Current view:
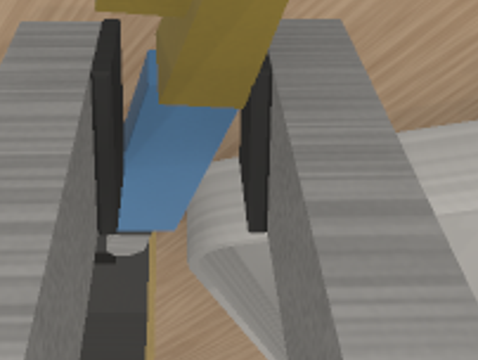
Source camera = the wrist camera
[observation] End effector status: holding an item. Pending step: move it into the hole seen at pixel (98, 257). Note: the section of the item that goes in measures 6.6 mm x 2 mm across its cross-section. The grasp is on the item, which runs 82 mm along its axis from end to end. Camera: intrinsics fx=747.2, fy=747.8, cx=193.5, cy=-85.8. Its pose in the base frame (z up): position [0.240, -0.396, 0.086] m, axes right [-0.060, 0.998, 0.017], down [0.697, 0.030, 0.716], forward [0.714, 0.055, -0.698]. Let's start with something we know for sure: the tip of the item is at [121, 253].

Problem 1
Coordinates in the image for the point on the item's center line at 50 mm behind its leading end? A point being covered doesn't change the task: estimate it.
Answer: [179, 113]
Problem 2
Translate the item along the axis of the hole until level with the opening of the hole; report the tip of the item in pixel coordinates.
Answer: [122, 278]
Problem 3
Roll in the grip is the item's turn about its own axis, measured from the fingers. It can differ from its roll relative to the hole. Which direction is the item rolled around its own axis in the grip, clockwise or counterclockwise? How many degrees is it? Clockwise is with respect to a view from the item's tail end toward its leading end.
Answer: counterclockwise, 3°
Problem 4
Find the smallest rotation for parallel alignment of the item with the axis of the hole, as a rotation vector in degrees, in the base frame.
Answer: [0, 0, 9]
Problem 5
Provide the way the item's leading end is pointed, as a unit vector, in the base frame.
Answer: [0.99, -0.16, 0.00]
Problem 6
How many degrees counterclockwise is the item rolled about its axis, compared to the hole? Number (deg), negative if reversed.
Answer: +3
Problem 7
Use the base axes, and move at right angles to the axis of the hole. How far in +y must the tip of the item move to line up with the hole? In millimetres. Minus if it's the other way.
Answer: -4.8
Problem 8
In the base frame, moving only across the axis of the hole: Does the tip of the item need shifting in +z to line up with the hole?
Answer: no
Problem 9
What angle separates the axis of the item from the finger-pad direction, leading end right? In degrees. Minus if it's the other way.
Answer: -12
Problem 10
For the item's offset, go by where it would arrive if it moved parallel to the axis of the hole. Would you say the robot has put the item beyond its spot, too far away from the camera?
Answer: No
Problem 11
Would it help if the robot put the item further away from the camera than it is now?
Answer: Yes
